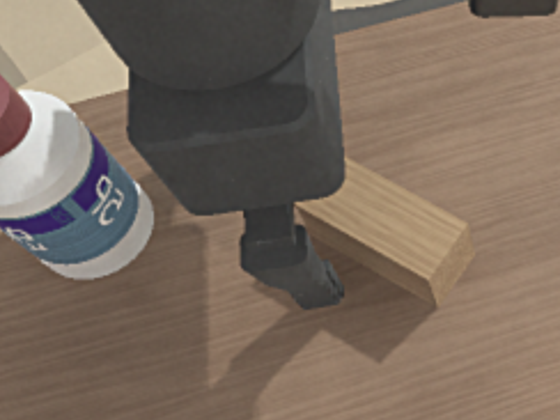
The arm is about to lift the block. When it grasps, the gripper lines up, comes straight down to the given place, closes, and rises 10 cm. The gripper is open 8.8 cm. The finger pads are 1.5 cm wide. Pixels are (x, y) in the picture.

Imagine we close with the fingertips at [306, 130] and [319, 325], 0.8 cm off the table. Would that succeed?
No
